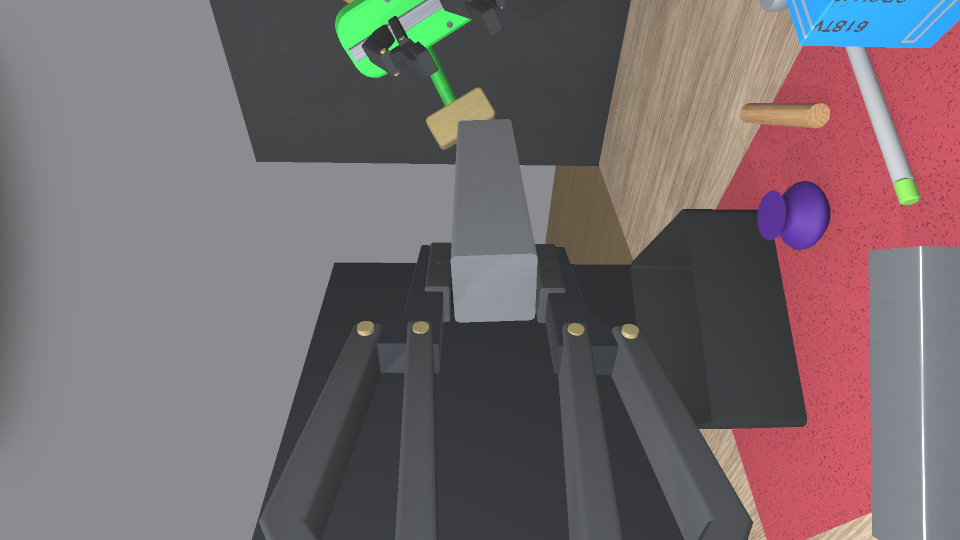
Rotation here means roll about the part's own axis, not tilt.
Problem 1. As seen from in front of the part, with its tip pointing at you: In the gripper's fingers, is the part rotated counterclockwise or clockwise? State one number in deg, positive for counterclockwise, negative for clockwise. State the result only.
-3
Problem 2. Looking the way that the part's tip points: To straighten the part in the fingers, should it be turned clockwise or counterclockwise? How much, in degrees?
3° clockwise
